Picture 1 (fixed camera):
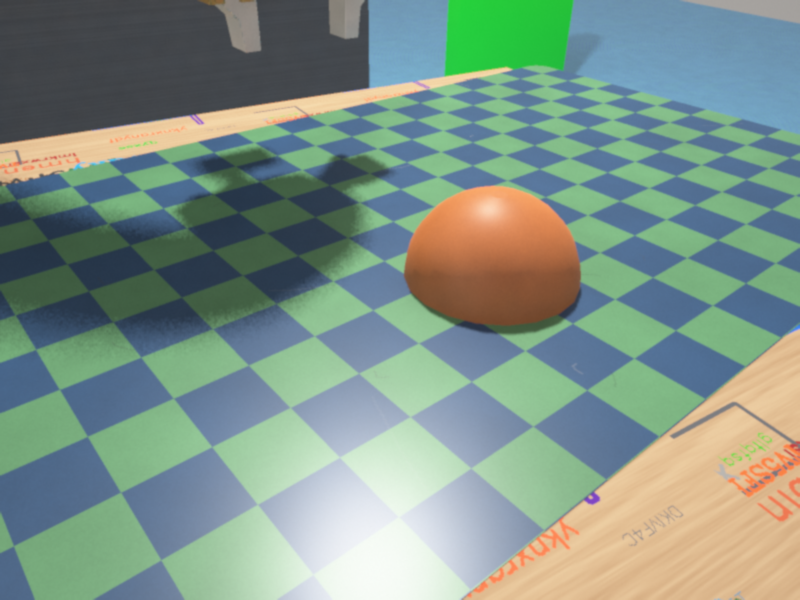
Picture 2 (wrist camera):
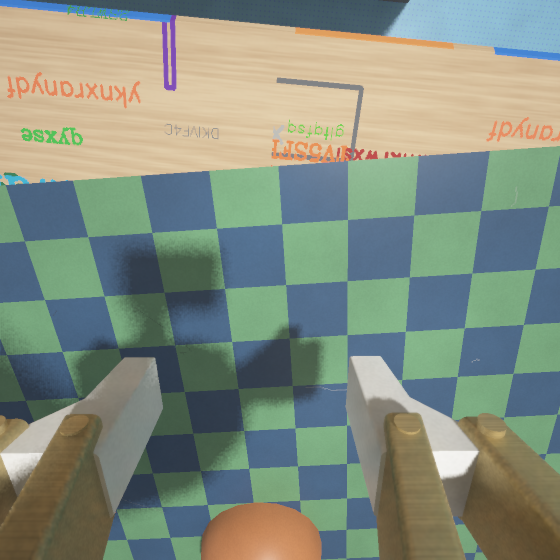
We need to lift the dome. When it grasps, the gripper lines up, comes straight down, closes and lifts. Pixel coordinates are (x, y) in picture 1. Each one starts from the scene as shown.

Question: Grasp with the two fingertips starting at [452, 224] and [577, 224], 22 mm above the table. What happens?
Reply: A finger hits the dome on the way in.

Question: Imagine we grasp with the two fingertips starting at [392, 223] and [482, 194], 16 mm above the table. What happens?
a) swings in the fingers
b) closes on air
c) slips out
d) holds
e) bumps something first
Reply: c
